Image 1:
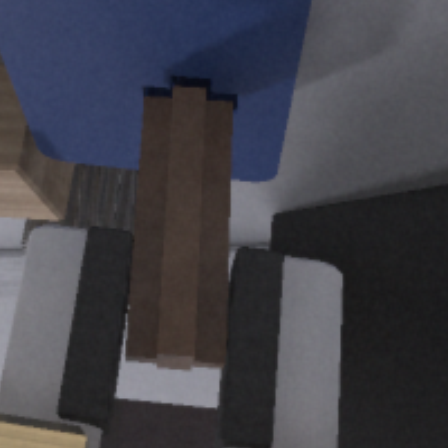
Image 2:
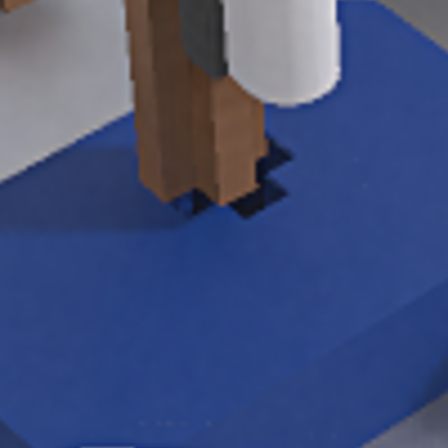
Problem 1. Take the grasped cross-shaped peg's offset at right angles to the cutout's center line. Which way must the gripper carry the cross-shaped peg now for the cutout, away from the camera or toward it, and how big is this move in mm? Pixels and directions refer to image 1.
Away from the camera, 3 mm.
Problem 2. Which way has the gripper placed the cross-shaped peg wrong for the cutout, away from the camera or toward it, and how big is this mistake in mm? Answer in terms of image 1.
Toward the camera, 3 mm.
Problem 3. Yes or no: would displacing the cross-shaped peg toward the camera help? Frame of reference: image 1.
No
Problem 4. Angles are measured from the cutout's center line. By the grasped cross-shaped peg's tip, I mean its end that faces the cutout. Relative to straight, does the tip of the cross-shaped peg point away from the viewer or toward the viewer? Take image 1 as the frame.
toward
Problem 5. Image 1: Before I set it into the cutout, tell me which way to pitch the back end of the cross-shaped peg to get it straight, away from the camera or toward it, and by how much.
Toward the camera by 3°
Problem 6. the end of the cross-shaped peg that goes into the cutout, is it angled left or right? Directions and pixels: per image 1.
left
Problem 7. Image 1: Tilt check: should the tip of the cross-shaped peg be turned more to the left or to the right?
right
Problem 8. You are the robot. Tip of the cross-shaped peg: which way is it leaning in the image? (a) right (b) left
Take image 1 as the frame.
b
